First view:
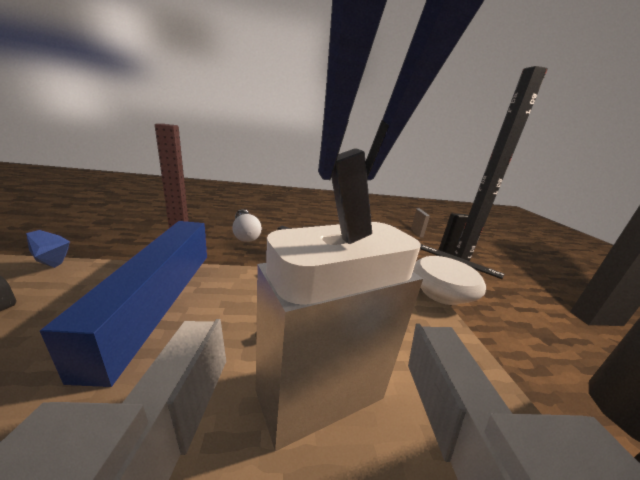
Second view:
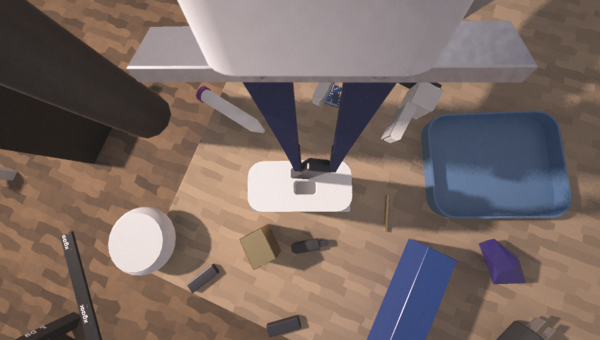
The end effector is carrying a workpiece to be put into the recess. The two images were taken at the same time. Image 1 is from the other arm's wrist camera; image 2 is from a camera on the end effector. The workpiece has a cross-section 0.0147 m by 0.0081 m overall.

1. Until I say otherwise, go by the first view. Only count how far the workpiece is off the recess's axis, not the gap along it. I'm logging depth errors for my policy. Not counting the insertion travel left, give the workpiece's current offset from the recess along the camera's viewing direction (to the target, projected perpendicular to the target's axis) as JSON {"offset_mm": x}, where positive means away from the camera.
{"offset_mm": -6.0}
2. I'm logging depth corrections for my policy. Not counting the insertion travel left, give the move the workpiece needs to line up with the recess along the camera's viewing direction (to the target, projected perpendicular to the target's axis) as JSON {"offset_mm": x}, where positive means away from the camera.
{"offset_mm": 6.0}
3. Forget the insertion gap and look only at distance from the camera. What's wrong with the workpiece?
Too close to the camera.
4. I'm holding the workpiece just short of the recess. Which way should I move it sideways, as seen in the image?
Left.
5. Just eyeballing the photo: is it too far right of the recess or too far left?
It's too far right.
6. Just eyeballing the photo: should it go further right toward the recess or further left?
It should go further left.
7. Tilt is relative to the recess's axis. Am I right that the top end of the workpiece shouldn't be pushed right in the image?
No
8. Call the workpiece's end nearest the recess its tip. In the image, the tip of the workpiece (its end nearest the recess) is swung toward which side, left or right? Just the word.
right
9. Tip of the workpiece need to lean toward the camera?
Yes
